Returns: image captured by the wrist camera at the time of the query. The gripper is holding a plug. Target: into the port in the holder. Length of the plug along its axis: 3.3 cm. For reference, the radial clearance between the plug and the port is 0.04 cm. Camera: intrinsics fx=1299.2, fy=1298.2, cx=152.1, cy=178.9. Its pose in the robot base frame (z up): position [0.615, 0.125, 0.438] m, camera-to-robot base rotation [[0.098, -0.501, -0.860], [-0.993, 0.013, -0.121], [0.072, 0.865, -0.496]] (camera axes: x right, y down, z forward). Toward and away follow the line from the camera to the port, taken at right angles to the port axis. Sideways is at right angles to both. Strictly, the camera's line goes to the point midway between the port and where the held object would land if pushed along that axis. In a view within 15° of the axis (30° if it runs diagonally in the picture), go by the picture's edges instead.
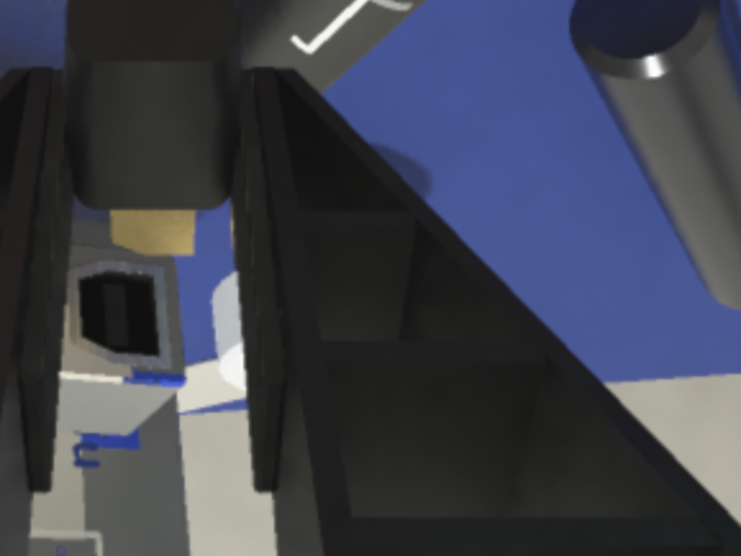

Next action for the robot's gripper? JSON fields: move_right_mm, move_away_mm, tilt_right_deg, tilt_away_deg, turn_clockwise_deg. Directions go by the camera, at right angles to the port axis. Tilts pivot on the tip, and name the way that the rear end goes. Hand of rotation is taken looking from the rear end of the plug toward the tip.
{"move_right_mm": 3.4, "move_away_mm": -3.6, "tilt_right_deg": 17, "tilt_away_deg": 15, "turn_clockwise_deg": -4}
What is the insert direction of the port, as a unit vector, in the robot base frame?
[-0.96, 0.29, 0.00]
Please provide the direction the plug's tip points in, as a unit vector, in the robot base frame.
[-1.00, -0.10, 0.00]
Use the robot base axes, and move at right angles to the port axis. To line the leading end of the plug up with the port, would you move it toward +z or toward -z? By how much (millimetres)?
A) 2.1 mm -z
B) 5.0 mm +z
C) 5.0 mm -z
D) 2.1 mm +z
B
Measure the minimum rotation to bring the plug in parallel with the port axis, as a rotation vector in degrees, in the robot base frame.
[0, 0, -23]
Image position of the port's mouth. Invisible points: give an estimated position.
(118, 311)
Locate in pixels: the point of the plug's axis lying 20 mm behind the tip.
(152, 97)
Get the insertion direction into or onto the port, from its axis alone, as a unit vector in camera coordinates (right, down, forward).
[-0.38, 0.48, 0.79]
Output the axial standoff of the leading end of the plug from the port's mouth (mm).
10.3
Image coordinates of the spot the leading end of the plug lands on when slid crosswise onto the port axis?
(160, 265)
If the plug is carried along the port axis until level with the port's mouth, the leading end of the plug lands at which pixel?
(112, 265)
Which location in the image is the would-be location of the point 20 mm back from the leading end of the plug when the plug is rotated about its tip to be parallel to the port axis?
(248, 102)
